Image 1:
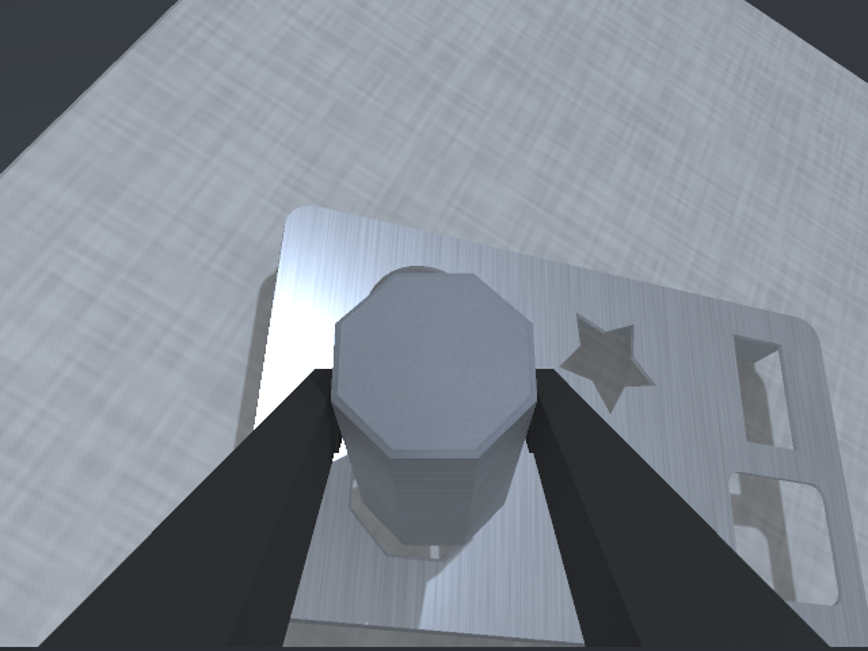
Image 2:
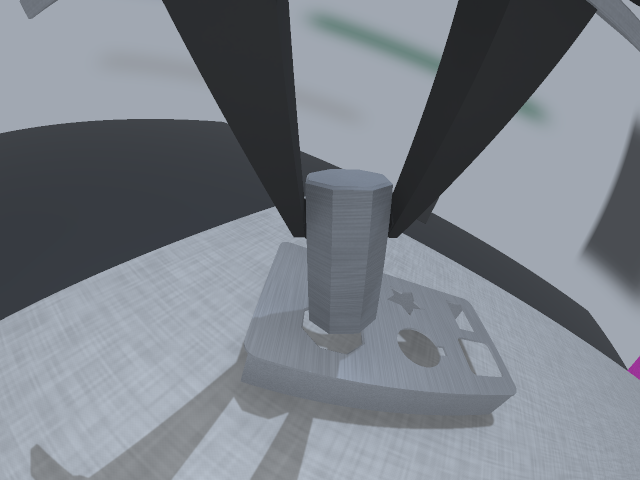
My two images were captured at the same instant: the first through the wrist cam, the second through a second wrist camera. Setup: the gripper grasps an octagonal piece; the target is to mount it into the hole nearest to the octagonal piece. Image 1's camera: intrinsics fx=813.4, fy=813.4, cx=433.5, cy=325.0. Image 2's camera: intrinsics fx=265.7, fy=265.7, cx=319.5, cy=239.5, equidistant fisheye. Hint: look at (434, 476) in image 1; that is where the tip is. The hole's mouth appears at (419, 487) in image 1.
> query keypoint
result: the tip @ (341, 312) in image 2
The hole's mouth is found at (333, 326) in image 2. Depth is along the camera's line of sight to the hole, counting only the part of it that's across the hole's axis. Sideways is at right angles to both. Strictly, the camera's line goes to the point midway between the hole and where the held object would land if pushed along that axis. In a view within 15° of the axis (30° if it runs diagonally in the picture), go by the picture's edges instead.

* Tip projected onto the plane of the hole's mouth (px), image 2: (333, 326)

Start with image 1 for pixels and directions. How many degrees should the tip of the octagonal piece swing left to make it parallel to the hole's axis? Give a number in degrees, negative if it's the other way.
19
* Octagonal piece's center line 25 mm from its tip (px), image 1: (434, 445)

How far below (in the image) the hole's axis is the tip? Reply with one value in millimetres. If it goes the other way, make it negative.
0
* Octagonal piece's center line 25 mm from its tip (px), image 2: (344, 274)
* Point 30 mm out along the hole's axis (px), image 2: (355, 287)
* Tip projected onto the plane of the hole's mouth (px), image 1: (419, 487)

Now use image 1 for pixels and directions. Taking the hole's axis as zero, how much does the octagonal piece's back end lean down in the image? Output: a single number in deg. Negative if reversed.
-1

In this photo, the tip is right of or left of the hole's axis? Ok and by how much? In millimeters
0 mm
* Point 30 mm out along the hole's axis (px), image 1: (460, 457)
